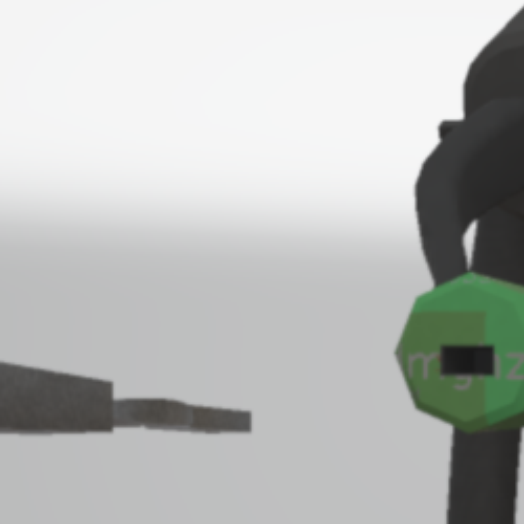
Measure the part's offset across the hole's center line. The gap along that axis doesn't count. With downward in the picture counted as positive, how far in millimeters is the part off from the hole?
+9 mm

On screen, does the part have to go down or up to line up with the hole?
Up

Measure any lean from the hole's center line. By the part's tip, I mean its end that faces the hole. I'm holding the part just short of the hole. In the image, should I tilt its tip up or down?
Up

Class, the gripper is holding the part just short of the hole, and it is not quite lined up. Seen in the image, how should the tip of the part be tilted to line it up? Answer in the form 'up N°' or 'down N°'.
up 4°

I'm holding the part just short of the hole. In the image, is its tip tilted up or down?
Down

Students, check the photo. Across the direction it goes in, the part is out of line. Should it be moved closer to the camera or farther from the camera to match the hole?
Closer

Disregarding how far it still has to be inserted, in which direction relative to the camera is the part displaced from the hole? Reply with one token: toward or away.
away

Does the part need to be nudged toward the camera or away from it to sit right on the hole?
Toward it
